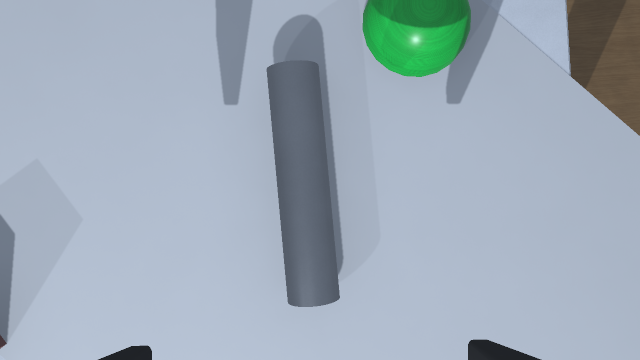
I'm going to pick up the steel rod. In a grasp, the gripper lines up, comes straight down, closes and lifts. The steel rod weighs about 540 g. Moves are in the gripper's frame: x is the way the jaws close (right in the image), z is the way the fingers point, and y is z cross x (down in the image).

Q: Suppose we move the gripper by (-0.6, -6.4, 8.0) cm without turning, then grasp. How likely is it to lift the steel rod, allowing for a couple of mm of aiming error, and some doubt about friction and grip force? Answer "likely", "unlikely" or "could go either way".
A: likely

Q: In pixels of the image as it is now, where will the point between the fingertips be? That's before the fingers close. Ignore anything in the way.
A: (297, 176)

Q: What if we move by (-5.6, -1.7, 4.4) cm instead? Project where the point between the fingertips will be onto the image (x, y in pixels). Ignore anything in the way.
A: (182, 282)

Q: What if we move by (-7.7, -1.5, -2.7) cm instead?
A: (30, 350)
